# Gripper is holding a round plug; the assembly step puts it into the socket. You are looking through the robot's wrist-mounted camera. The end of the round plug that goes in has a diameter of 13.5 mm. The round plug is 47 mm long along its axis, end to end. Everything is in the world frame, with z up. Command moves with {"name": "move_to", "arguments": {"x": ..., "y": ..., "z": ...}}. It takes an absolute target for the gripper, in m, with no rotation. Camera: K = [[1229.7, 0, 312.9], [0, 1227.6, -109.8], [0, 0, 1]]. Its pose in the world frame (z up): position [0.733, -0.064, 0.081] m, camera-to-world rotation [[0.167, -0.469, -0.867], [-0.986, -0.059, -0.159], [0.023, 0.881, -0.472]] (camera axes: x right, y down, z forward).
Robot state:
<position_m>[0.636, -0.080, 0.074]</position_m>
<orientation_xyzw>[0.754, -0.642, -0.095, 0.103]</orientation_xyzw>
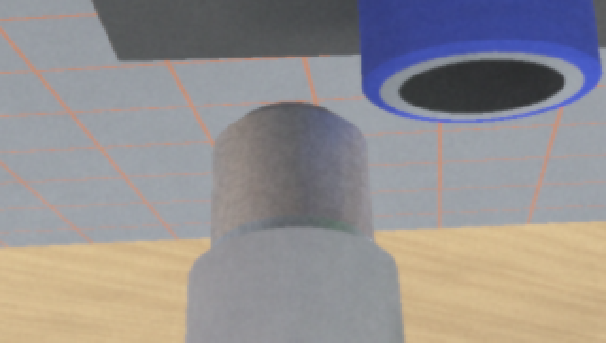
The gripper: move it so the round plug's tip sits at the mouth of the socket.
{"name": "move_to", "arguments": {"x": 0.645, "y": -0.095, "z": 0.073}}
